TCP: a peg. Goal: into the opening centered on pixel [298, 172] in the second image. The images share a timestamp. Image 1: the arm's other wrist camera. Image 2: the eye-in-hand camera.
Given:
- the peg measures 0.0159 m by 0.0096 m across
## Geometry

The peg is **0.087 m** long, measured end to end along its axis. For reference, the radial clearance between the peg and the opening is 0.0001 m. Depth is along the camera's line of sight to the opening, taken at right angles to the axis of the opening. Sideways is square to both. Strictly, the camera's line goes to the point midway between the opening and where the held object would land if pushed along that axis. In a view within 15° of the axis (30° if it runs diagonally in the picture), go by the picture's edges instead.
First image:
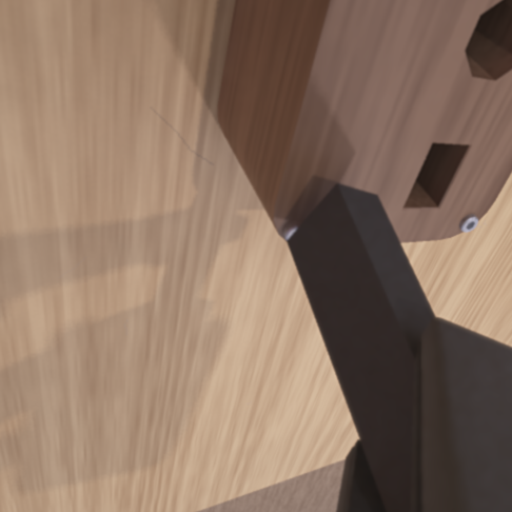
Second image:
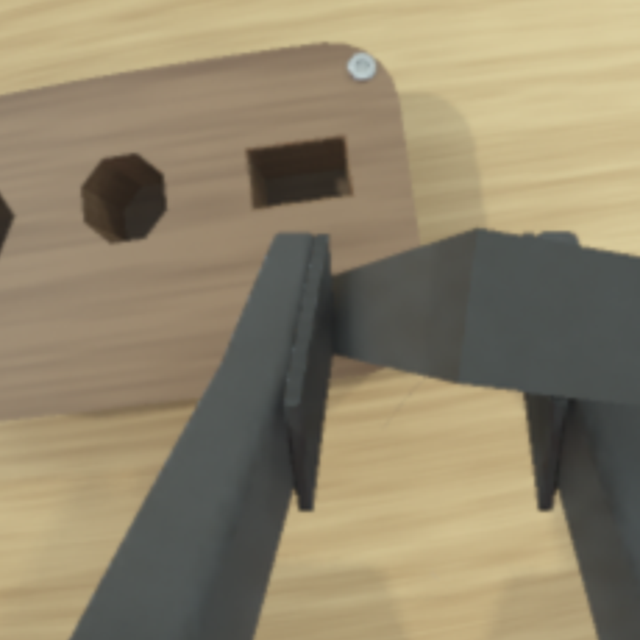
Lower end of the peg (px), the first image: (331, 217)
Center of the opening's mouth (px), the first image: (436, 178)
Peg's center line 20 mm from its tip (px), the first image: (370, 310)
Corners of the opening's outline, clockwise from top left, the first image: (433, 143), (470, 146), (439, 208), (403, 209)
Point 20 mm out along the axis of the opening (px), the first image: (489, 242)
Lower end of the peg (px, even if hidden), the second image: (351, 322)
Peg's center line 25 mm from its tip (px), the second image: (384, 322)
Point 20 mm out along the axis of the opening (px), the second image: (290, 147)
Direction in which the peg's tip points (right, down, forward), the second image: [-0.24, 0.05, 0.97]
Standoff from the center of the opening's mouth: 5 mm
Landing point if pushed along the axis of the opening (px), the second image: (351, 322)
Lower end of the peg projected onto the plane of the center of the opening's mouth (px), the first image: (320, 199)

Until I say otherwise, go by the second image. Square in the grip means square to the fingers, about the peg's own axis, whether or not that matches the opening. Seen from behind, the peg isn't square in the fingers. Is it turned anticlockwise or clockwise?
clockwise

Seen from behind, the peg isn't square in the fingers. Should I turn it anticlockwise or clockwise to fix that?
anticlockwise

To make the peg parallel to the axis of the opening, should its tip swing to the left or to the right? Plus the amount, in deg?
10° right

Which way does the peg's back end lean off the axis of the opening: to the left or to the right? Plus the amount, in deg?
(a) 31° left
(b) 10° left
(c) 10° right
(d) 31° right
c

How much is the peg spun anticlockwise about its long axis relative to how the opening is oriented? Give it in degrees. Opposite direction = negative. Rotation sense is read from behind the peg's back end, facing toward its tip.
-16

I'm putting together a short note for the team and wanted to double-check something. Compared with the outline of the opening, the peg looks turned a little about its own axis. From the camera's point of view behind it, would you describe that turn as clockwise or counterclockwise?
Clockwise

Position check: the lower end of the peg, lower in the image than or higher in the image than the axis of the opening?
Lower

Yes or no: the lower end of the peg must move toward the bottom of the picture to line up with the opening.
No

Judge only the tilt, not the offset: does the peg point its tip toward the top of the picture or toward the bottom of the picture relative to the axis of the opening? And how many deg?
1° up

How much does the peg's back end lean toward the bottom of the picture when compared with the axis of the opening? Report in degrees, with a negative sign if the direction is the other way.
1

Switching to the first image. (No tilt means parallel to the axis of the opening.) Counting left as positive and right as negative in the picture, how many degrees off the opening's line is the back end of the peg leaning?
9°

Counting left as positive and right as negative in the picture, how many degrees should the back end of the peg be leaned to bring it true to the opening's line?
-9°
